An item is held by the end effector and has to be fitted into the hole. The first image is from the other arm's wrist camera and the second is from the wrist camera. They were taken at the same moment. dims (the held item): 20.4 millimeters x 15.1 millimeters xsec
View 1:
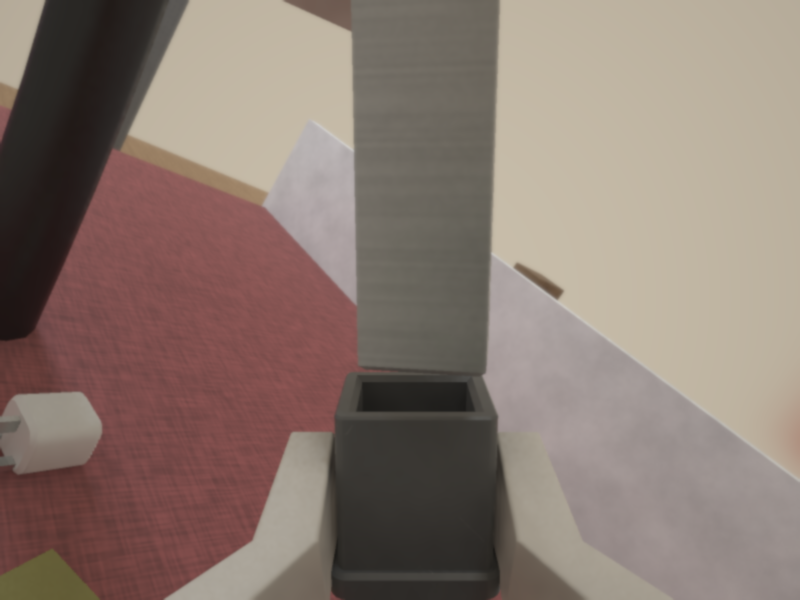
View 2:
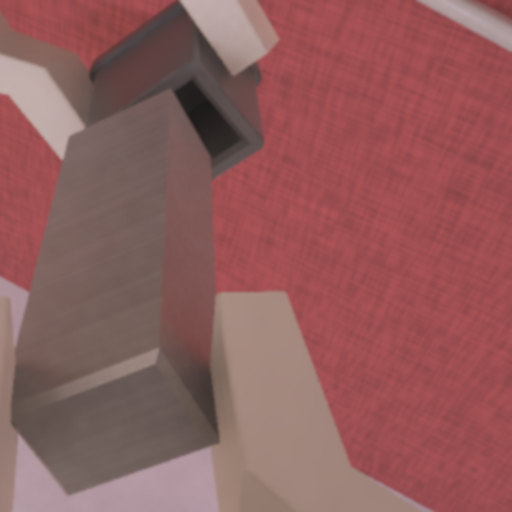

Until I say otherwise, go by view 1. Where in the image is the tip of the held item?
(427, 360)
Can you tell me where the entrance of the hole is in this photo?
(415, 391)
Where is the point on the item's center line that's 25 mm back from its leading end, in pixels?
(428, 212)
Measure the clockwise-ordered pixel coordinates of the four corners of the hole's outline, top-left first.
(362, 376), (466, 376), (476, 409), (355, 409)
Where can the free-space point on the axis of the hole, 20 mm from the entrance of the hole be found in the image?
(415, 286)
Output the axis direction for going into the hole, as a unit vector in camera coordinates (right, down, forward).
[0.00, 0.98, 0.21]
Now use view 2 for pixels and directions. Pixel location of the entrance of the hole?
(172, 142)
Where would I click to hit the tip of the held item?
(139, 143)
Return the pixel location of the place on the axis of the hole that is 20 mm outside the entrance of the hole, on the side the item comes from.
(170, 199)
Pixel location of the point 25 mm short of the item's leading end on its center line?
(131, 221)
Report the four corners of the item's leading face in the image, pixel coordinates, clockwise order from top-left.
(77, 135), (168, 92), (202, 152), (112, 192)
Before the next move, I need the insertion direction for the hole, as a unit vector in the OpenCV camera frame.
[0.07, -0.43, 0.90]
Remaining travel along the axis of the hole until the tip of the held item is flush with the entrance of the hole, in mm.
9 mm
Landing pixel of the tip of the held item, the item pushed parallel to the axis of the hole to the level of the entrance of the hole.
(142, 121)
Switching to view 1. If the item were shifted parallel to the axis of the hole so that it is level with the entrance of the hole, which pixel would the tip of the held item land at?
(426, 406)
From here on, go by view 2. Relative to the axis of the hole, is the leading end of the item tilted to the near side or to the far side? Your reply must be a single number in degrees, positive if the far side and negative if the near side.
0
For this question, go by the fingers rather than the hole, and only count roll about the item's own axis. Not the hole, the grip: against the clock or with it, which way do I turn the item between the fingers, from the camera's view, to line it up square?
with
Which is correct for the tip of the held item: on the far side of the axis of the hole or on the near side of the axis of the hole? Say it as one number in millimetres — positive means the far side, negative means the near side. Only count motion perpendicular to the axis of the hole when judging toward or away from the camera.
-4
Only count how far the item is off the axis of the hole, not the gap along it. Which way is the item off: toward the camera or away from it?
Toward the camera, 4 mm.
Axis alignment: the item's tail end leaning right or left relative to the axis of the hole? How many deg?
0 deg
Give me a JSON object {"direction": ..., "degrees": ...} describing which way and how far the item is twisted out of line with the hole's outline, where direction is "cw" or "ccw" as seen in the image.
{"direction": "cw", "degrees": 10}
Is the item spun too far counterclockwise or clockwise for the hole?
Clockwise
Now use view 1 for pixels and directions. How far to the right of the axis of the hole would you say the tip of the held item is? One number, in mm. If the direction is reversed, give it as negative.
2
